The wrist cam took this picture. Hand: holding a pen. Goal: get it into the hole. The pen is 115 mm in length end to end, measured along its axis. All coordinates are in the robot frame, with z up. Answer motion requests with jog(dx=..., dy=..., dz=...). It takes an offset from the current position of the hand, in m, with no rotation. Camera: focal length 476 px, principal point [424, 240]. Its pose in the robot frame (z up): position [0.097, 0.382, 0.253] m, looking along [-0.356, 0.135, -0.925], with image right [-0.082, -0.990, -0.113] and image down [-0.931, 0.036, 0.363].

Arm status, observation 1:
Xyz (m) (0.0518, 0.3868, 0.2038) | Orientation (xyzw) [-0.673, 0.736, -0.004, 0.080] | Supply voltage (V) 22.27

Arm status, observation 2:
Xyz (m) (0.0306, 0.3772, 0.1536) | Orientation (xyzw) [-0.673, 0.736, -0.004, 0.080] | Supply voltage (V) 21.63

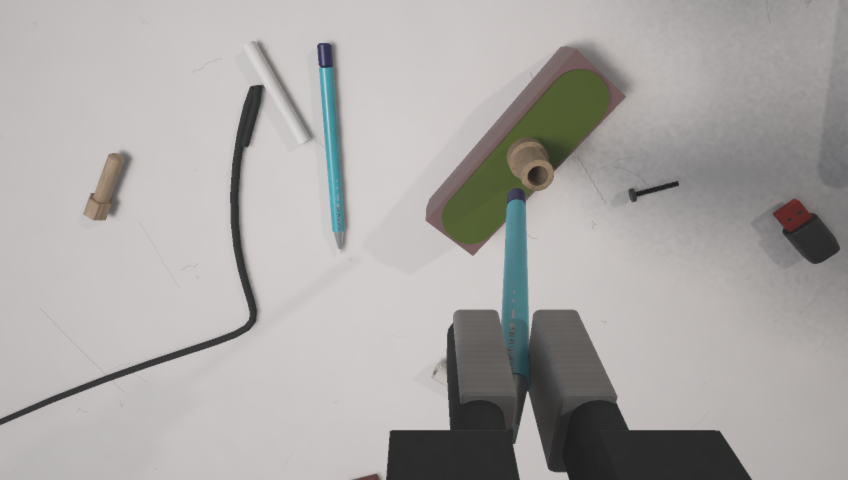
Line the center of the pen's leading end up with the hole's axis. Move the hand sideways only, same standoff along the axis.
jog(dx=0.0067, dy=-0.0088, dz=-0.0002)

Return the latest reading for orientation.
[-0.673, 0.736, -0.004, 0.080]
